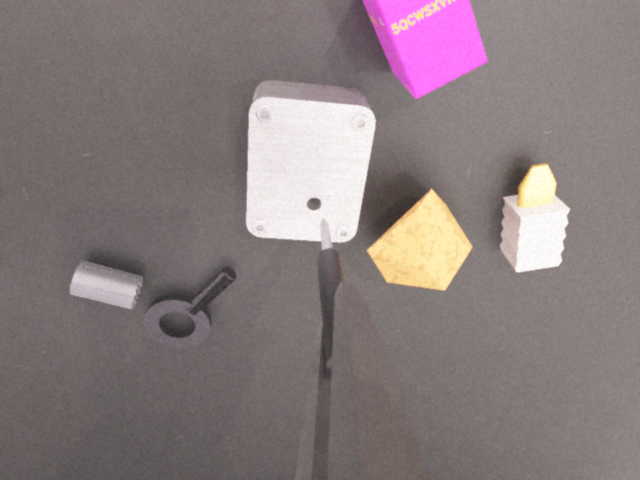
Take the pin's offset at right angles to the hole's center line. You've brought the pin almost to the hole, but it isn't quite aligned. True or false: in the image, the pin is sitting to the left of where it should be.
False
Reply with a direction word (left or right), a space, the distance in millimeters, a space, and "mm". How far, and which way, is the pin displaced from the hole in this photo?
right 3 mm
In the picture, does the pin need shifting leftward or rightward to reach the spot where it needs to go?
It needs shifting leftward.
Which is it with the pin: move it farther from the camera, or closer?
Move it closer to the camera, 3 mm.
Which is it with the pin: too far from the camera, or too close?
Too far from the camera, 3 mm.
